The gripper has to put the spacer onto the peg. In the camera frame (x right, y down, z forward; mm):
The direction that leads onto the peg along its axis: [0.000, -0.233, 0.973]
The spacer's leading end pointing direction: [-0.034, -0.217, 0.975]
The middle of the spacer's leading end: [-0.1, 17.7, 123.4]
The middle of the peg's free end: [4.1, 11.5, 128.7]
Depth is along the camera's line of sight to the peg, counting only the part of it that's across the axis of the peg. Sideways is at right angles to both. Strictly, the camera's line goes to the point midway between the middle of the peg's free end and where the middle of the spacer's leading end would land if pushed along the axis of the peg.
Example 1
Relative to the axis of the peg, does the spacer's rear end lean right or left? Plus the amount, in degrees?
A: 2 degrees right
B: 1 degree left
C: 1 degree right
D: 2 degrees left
A

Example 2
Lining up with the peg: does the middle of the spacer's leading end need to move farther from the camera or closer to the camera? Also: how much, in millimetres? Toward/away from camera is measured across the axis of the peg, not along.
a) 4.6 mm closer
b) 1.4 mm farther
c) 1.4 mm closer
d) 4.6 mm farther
a

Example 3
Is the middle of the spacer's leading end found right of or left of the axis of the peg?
Left

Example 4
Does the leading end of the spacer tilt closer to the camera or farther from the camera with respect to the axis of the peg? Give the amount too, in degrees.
Farther, 1 degree
